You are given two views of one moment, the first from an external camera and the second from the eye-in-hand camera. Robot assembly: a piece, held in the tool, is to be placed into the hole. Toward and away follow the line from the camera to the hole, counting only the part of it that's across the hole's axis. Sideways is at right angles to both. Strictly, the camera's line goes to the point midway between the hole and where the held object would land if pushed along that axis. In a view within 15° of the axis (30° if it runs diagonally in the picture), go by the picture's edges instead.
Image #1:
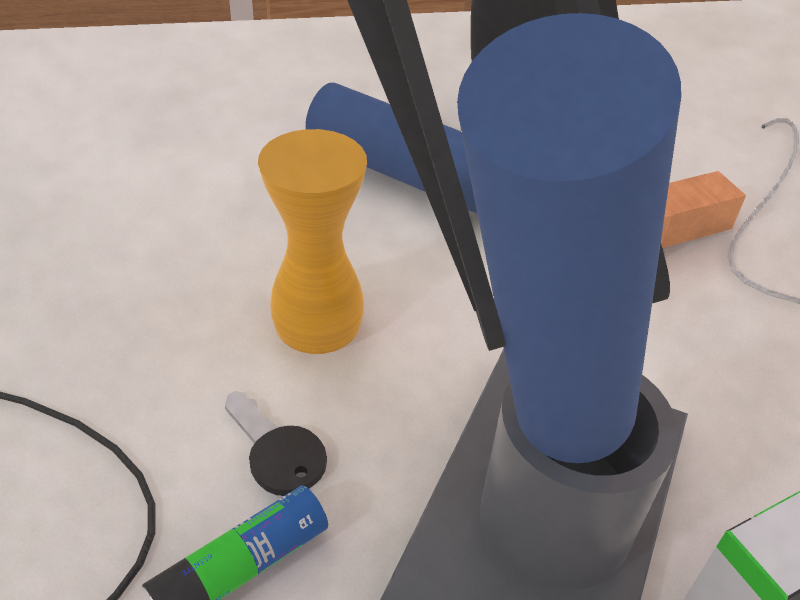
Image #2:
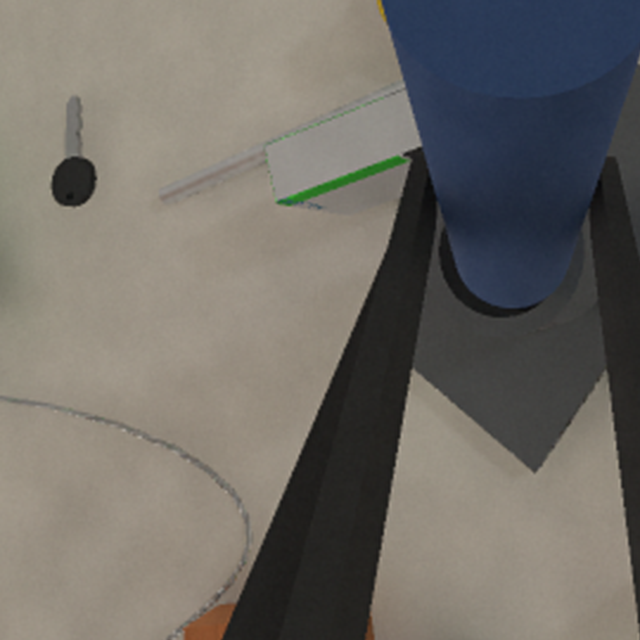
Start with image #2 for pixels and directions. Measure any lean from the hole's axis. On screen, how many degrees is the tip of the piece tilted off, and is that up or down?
14.7°, down
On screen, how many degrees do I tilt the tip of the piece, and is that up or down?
14.7°, up
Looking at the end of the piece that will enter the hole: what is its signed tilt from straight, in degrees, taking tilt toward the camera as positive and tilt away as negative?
-14.9°
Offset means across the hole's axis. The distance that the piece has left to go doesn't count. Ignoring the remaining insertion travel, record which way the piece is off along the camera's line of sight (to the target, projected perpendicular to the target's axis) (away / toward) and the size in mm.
Toward, 4.7 mm
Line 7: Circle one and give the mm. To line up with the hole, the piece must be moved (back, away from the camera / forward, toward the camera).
Back, away from the camera, 4.7 mm
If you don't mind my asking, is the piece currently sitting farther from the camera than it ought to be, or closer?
closer
